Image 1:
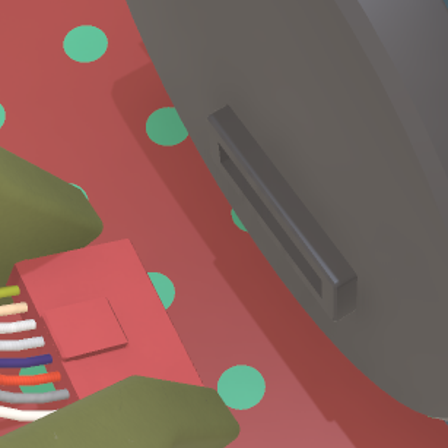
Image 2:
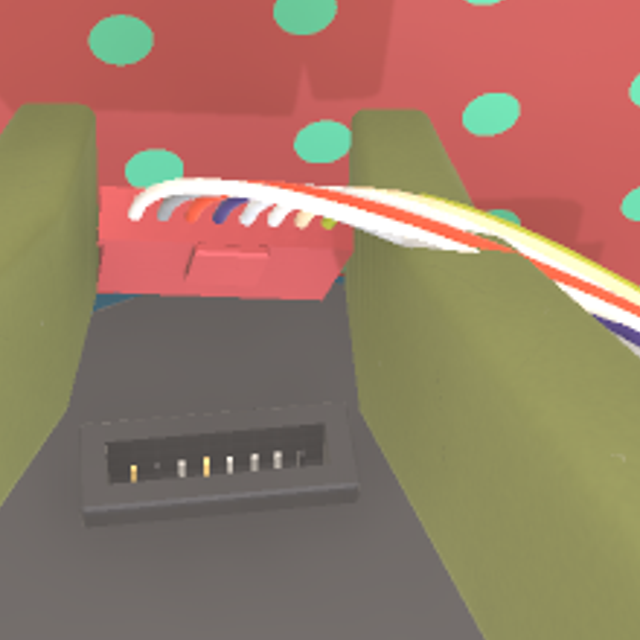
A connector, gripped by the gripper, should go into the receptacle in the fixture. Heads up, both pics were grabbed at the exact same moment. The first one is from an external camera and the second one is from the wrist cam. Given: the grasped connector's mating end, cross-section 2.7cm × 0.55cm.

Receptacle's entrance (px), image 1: [269, 220]
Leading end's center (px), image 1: [162, 320]
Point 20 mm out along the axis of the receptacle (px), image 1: [154, 288]
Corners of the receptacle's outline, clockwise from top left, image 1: [218, 142], [322, 281], [322, 299], [220, 163]
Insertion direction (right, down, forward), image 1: [0.82, -0.52, 0.25]
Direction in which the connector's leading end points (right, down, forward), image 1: [0.79, -0.25, 0.57]
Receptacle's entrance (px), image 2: [218, 453]
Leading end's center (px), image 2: [210, 275]
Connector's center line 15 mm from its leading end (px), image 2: [227, 231]
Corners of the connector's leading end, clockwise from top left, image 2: [98, 248], [320, 258], [321, 301], [96, 293]
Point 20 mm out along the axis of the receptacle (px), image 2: [216, 351]
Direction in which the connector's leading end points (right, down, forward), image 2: [-0.18, 0.42, 0.89]
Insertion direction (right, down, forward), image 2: [-0.03, 0.74, 0.67]
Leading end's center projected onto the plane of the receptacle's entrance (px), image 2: [212, 376]
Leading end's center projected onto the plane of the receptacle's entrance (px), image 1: [271, 255]

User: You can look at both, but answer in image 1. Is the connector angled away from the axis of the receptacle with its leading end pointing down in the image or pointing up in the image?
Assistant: Down

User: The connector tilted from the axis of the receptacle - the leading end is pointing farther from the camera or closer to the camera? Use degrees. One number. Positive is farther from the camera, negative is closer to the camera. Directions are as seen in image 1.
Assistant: 19

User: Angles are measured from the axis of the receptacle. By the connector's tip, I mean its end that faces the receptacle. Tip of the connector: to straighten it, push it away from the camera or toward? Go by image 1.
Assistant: Toward

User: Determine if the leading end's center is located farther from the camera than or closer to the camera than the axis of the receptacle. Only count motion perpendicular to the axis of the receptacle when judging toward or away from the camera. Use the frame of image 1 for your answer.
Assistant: Farther

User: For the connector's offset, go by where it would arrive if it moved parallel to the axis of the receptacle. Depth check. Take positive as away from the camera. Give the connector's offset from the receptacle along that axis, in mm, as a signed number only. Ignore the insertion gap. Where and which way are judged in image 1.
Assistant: +10.7

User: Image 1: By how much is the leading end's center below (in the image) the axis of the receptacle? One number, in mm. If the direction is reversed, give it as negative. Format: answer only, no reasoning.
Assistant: 4.7

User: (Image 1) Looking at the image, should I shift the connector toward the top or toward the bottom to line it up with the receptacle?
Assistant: Shift it toward the top of the image.

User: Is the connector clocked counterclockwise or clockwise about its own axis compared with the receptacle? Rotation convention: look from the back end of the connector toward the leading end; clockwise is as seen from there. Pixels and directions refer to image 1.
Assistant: Clockwise

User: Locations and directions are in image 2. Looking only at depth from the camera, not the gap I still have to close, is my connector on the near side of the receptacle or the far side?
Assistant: It's on the far side.

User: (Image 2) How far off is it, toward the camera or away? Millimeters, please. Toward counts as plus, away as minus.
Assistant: -11.7 mm
